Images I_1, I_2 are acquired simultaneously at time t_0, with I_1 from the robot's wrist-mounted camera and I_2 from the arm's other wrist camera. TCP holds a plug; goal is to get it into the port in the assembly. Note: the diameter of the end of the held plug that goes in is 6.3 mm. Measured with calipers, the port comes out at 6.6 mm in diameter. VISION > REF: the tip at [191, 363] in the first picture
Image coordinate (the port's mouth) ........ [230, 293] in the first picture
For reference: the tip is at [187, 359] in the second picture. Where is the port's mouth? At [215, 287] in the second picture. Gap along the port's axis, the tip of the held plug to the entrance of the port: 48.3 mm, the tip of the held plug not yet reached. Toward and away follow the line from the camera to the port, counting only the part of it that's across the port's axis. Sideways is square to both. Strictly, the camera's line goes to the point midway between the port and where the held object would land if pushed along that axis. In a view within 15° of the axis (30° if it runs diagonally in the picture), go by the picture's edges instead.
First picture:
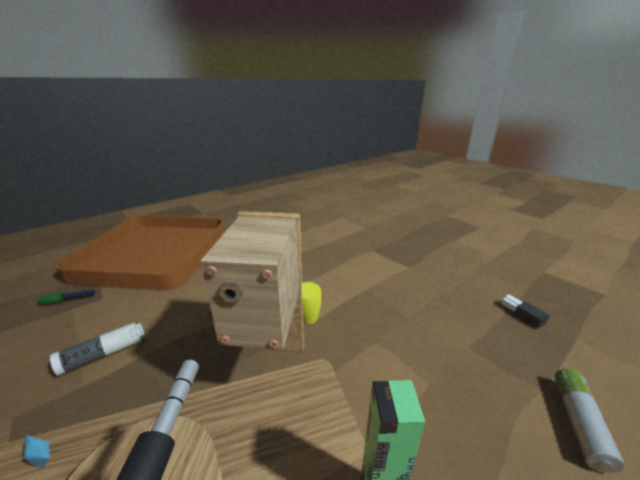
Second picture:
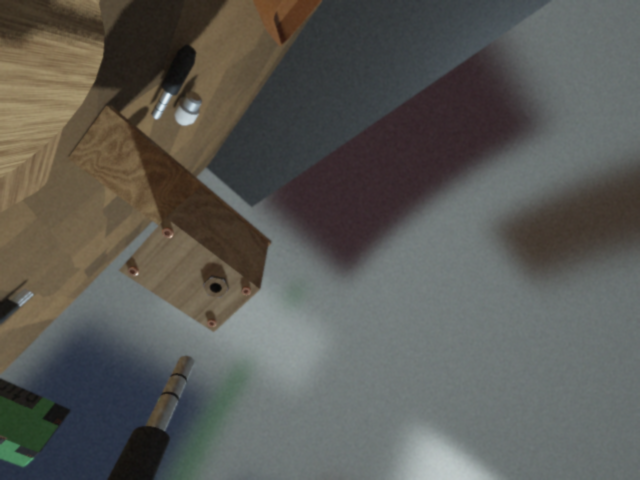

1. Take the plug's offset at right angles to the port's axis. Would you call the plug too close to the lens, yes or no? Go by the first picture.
Yes
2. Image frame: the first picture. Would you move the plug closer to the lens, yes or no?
No
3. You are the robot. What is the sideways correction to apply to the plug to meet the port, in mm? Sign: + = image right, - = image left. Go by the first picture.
-0.9 mm
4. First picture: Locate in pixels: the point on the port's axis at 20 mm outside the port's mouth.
[215, 318]
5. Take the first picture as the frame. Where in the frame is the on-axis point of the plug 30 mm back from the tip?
[156, 441]
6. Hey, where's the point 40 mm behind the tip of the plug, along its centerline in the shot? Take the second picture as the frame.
[134, 473]
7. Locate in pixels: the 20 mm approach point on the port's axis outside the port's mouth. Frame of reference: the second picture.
[206, 310]
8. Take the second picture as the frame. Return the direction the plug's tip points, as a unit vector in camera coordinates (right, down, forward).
[0.00, -0.47, 0.88]
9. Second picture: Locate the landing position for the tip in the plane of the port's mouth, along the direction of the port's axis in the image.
[215, 292]
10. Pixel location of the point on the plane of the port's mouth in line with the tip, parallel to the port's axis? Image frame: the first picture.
[233, 291]
